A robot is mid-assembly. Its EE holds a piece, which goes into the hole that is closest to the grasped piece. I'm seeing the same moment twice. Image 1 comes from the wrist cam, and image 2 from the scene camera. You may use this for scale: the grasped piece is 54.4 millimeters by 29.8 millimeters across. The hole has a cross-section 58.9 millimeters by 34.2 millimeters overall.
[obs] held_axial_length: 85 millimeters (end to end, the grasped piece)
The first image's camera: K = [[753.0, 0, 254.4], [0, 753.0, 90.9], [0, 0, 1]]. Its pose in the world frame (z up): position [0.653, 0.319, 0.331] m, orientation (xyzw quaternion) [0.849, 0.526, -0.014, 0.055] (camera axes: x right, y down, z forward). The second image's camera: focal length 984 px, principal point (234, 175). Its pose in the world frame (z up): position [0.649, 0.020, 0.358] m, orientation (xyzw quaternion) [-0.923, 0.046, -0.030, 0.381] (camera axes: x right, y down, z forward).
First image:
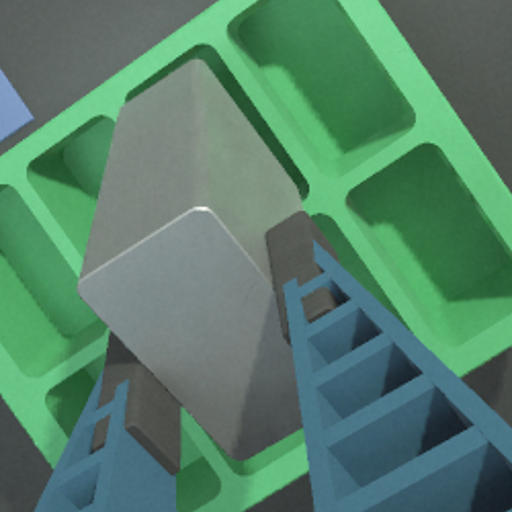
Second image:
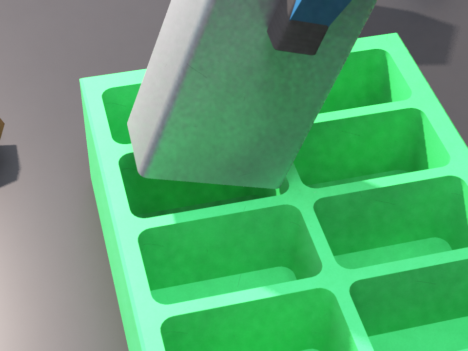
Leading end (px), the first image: (210, 153)
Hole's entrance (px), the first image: (216, 146)
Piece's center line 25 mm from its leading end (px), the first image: (213, 193)
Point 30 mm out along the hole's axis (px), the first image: (201, 163)
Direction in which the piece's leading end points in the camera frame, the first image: [-0.08, -0.35, 0.93]
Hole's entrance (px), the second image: (203, 173)
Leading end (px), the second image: (204, 155)
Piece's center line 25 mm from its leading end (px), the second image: (226, 103)
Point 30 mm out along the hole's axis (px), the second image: (202, 112)
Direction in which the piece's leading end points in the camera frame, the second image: [-0.33, 0.70, 0.63]
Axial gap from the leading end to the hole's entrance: 10.0 mm
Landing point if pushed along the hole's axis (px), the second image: (204, 174)
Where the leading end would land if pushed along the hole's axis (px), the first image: (215, 148)

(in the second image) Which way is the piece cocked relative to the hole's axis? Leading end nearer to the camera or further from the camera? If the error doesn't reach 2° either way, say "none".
Nearer

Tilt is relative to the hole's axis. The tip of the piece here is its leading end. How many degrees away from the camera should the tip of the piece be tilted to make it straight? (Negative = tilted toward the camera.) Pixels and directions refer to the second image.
3°

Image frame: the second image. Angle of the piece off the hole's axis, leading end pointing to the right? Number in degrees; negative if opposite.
-18

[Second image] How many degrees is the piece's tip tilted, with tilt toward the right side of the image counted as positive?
-18°

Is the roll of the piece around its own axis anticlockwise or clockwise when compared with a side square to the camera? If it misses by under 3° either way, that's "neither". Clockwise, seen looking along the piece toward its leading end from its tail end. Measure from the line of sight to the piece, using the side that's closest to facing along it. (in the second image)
Anticlockwise
